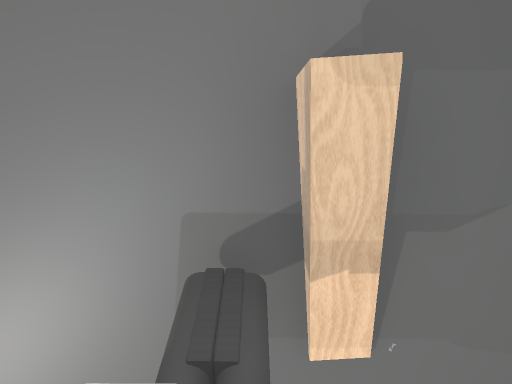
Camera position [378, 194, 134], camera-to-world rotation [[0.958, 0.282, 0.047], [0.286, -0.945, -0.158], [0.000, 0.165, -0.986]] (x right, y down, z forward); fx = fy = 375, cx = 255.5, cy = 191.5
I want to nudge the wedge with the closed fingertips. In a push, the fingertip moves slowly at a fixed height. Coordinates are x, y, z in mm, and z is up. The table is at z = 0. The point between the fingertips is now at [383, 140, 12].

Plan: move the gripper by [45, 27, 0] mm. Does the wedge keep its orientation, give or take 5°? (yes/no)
no
